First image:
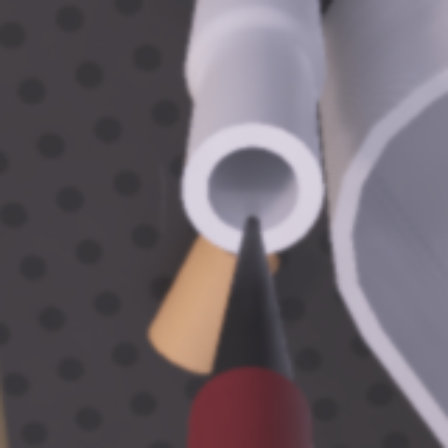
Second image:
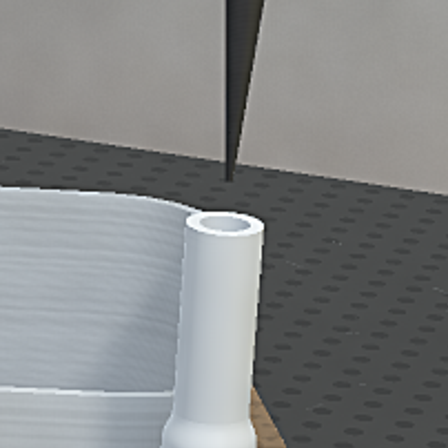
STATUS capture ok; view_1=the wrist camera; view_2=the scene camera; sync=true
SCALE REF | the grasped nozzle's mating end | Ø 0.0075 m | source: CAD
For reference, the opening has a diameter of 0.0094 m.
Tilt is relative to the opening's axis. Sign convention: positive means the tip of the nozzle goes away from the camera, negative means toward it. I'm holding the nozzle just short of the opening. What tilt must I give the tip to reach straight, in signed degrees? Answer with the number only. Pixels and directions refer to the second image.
2.0
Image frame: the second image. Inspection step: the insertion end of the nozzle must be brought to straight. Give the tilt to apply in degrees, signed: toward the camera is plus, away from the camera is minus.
-2.0°
